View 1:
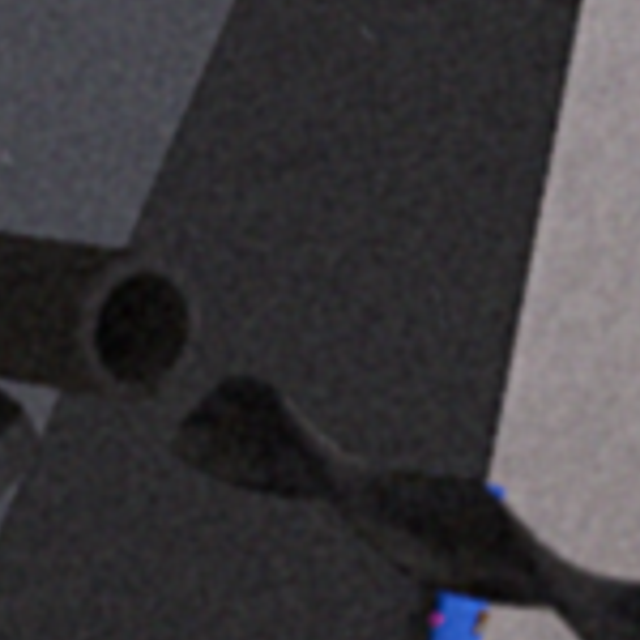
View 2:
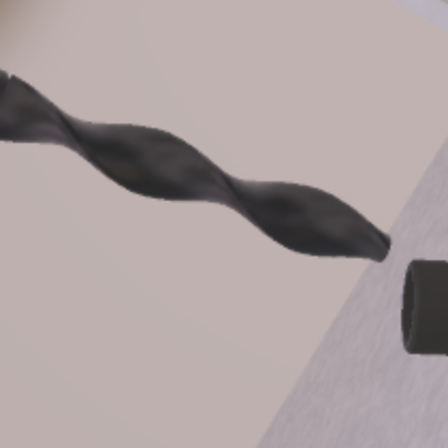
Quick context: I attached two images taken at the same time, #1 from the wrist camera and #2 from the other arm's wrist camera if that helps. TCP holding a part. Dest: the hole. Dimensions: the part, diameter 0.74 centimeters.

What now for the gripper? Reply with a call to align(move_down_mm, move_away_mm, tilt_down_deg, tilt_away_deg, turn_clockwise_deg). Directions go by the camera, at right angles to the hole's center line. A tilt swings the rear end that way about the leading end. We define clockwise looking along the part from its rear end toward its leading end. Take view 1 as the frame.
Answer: align(-4.8, -4.2, -12, -12, 0)
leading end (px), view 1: (208, 414)
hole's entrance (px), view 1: (142, 328)
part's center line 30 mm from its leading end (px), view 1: (561, 586)
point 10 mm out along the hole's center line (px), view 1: (241, 345)
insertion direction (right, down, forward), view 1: [-0.81, -0.05, 0.58]
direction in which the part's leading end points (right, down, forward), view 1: [-0.85, -0.30, 0.43]
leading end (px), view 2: (383, 248)
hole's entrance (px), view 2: (408, 306)
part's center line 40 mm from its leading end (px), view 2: (45, 123)
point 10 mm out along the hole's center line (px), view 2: (320, 301)
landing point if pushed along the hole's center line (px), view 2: (413, 250)
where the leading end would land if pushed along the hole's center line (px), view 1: (175, 407)
